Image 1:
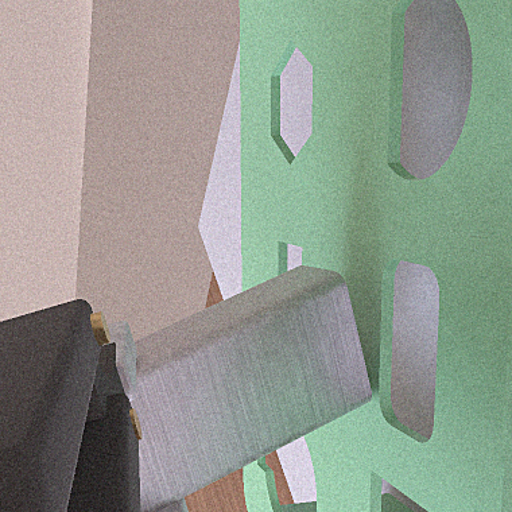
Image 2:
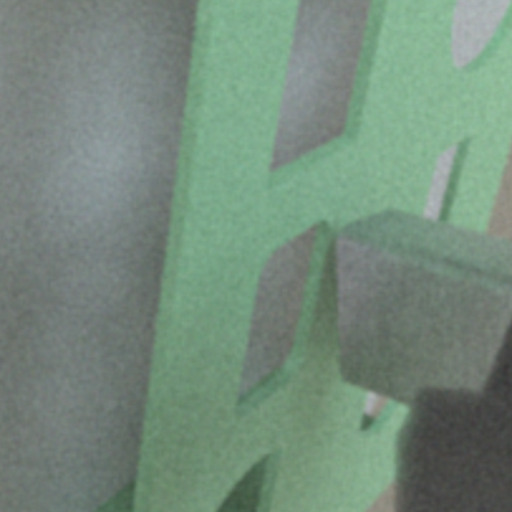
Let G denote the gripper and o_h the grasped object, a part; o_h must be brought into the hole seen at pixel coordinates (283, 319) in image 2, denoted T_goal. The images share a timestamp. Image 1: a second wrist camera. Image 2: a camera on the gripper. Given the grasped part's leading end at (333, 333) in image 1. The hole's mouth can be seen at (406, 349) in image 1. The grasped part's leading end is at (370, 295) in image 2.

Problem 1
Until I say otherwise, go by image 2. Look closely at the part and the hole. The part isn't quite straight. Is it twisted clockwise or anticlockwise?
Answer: clockwise
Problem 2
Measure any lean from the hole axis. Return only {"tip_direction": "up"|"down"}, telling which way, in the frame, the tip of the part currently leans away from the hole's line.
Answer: {"tip_direction": "down"}
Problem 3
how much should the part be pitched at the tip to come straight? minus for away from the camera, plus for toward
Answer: +19°
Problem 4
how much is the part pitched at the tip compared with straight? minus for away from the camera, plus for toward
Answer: -19°
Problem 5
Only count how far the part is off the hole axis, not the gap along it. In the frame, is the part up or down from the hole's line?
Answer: It's up from the line in the frame.
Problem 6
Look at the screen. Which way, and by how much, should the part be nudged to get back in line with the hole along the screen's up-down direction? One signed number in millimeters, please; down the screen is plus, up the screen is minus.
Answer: +10 mm
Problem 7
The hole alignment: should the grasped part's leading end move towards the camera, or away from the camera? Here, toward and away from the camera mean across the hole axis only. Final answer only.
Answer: Towards
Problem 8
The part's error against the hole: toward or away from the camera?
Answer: Away
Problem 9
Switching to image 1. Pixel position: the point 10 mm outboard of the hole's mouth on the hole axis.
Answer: (356, 354)
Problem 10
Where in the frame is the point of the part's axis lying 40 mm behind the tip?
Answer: (169, 413)
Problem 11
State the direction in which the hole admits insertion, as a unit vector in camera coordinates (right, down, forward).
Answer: [0.99, -0.09, 0.11]
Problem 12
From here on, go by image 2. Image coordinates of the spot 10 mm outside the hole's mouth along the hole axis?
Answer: (335, 345)
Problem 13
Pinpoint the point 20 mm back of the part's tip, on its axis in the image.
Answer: (461, 325)
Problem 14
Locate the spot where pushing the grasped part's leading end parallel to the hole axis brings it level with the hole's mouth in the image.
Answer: (338, 280)
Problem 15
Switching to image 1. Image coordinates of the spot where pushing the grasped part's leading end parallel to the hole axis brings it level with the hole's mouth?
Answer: (364, 330)
